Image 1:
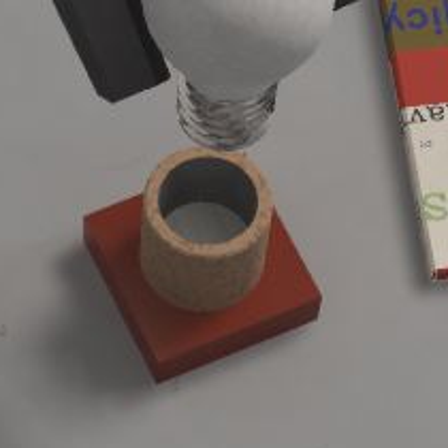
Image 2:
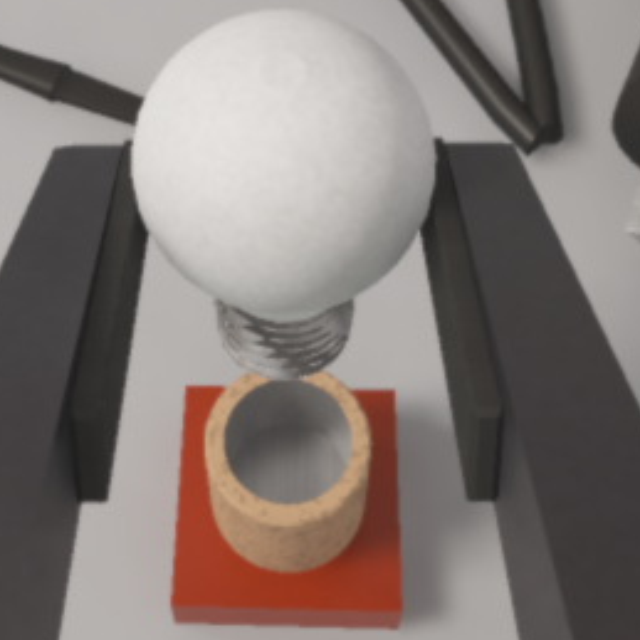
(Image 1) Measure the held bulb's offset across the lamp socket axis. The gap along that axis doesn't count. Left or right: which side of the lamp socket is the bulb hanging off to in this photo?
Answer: right

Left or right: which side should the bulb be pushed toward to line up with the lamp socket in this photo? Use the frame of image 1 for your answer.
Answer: left

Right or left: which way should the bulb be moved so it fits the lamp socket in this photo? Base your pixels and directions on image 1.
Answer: left

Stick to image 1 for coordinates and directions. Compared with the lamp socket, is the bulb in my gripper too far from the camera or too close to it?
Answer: It's too close to the camera.

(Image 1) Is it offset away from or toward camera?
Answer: Toward

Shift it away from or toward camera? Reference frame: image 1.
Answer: Away
